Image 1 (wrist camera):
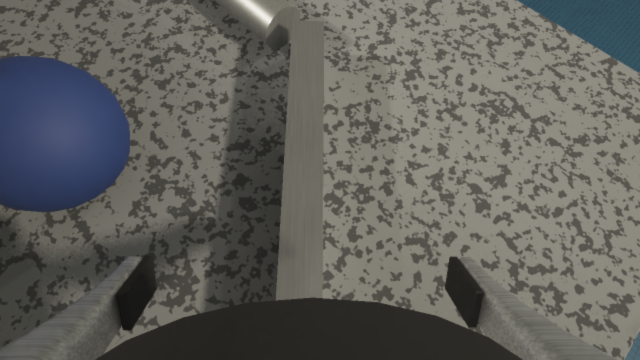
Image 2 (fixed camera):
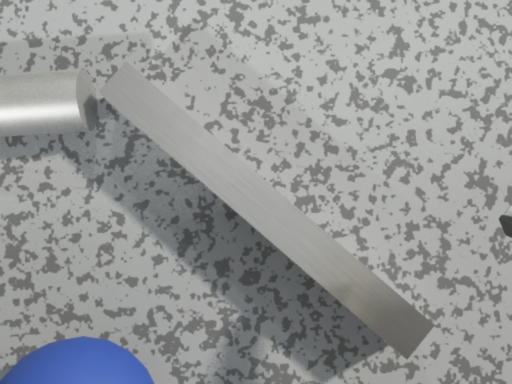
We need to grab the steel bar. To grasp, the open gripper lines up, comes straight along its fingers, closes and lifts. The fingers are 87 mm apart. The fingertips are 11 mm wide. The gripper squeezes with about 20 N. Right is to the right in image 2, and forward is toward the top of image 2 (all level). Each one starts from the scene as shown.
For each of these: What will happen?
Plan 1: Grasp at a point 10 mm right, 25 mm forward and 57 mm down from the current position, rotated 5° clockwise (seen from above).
It swings in the fingers, since they grip too far from its center of mass.
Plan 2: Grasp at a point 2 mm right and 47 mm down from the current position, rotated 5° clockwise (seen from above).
It swings in the fingers, since they grip too far from its center of mass.
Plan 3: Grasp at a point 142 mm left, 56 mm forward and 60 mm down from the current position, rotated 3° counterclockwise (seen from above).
A finger hits the ball on the way in.
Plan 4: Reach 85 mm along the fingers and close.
It's held firmly, and lifts cleanly.
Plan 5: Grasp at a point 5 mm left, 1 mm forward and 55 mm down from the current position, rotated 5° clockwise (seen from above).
It swings in the fingers, since they grip too far from its center of mass.
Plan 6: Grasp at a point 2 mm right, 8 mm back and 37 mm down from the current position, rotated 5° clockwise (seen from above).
The fingers miss it, and close on air.
